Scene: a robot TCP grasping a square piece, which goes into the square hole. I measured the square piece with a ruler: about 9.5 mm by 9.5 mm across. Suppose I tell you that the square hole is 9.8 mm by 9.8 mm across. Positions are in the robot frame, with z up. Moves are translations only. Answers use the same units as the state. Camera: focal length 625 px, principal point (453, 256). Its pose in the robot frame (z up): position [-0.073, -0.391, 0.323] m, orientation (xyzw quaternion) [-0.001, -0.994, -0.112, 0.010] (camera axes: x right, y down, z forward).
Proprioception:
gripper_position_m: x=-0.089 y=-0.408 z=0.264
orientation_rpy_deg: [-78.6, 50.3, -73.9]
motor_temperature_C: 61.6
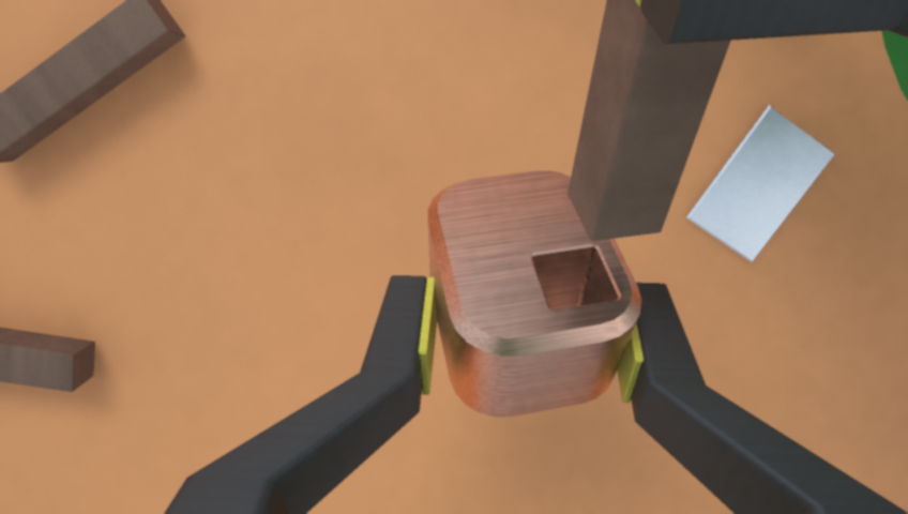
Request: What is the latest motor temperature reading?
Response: 61.6 C

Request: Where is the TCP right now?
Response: x=-0.089 y=-0.408 z=0.264
